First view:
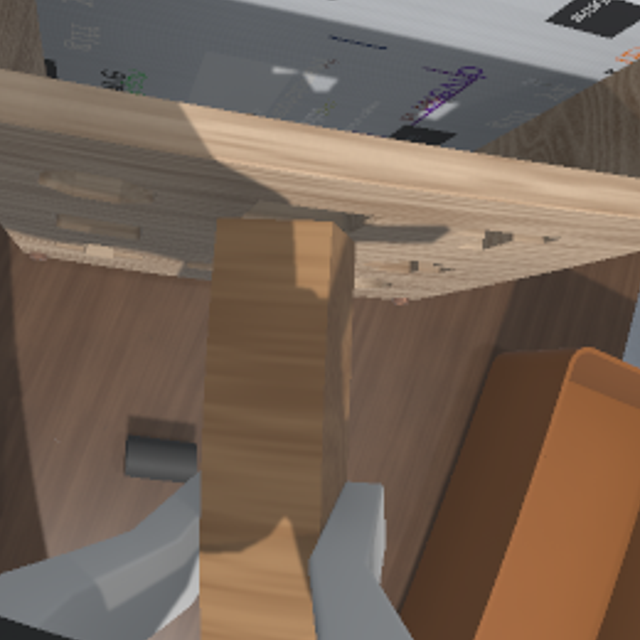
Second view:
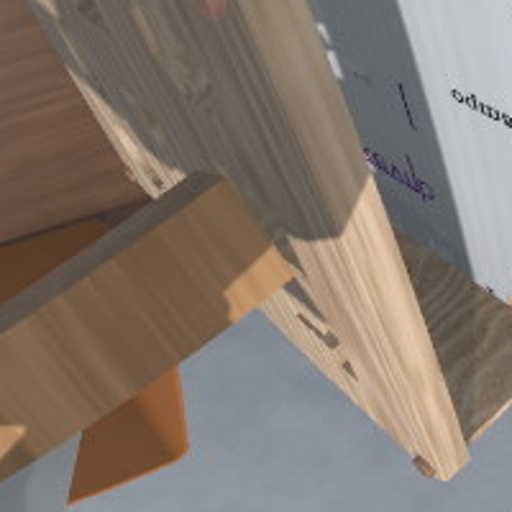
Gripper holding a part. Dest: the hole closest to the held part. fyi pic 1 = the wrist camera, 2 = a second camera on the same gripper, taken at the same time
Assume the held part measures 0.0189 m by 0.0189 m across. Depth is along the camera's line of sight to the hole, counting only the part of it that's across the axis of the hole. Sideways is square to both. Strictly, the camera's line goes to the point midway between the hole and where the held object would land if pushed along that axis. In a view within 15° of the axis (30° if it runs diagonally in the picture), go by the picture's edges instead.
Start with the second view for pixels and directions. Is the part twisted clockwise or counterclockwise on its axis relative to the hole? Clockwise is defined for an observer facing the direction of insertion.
Counterclockwise

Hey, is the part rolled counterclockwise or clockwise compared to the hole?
Counterclockwise

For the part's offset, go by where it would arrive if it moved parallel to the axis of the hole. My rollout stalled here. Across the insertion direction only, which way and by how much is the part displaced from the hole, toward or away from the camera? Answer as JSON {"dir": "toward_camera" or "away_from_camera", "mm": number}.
{"dir": "toward_camera", "mm": 1.8}

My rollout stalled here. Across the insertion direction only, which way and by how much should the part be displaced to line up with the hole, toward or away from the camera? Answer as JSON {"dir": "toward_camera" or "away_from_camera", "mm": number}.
{"dir": "away_from_camera", "mm": 1.8}
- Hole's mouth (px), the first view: [305, 220]
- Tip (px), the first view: [290, 231]
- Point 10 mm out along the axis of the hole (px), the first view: [301, 278]
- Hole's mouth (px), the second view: [259, 221]
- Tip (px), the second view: [242, 220]
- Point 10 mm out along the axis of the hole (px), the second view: [209, 259]
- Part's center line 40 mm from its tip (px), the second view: [35, 367]
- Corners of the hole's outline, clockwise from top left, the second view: [208, 156], [273, 212], [310, 285], [247, 229]
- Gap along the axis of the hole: 2.3 mm
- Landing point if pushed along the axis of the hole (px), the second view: [253, 211]
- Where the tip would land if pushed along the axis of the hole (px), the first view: [291, 218]

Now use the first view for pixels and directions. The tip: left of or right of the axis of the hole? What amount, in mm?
Left, 2.5 mm

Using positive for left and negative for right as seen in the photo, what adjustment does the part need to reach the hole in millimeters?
-2.5 mm
